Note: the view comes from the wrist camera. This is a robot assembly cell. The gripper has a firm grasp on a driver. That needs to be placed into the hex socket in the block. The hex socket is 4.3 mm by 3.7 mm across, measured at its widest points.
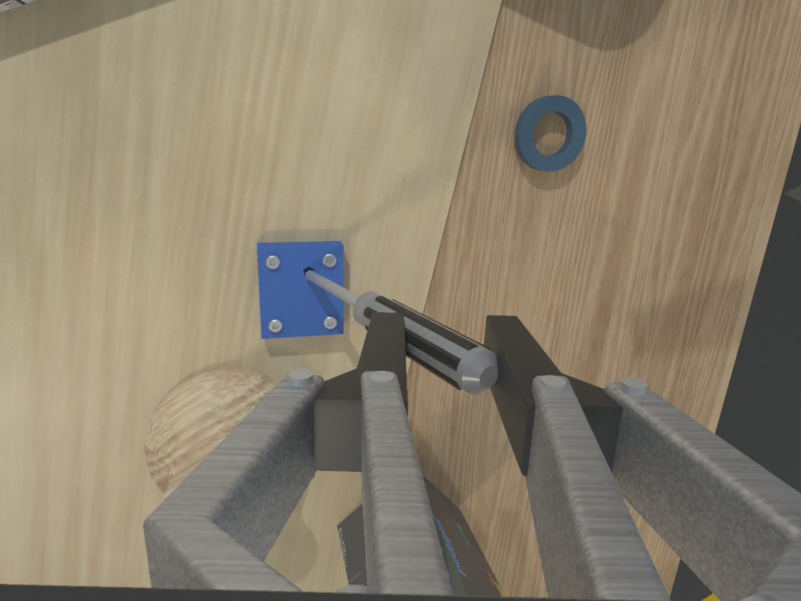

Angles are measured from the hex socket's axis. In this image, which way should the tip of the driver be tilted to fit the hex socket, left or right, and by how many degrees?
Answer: Right, 18 degrees

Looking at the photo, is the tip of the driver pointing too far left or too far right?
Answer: It's pointing too far left.

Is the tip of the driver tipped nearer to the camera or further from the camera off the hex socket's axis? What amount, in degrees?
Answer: nearer, 6°

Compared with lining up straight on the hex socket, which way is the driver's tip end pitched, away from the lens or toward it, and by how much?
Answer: Toward the lens, 6°

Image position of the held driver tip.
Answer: (309, 274)

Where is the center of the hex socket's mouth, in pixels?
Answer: (309, 272)

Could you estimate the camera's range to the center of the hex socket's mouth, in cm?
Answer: 21.1 cm

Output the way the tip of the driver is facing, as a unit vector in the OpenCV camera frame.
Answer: [-0.53, -0.27, 0.80]

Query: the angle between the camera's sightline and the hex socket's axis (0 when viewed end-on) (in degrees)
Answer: 16°

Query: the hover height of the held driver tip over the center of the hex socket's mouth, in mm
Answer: 1.9 mm

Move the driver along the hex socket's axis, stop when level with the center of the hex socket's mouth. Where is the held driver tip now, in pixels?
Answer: (309, 273)

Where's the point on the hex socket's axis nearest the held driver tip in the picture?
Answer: (309, 273)
